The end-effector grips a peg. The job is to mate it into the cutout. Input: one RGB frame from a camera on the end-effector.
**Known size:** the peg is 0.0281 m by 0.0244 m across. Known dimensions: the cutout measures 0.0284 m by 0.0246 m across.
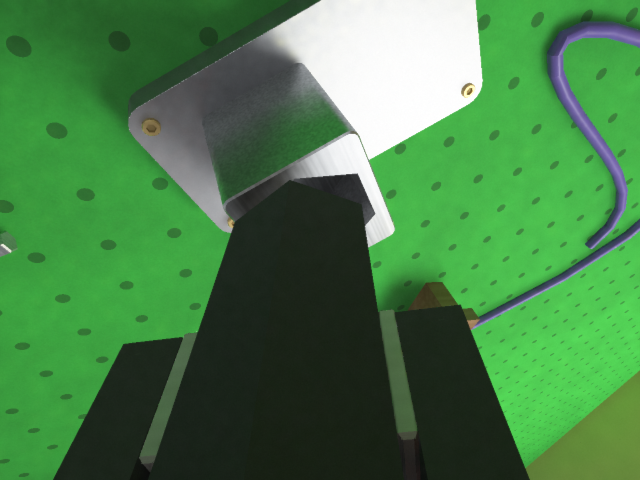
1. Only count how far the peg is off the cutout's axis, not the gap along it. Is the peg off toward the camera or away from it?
toward
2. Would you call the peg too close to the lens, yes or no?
Yes
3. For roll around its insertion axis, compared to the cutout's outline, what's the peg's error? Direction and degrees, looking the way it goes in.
Clockwise 15°
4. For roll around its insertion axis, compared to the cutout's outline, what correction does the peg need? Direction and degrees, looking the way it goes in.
Counterclockwise 15°
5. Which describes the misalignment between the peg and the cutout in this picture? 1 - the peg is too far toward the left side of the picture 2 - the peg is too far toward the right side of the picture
1
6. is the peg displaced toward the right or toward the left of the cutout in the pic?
toward the left
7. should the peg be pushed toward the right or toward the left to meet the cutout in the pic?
toward the right
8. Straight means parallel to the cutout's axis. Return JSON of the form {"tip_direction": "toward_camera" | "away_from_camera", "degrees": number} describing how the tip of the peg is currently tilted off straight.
{"tip_direction": "away_from_camera", "degrees": 15}
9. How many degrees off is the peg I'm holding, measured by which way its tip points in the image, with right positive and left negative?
15°
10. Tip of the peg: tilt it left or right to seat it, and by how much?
Left by 15°
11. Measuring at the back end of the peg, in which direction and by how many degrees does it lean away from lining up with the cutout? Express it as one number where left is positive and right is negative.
+15°
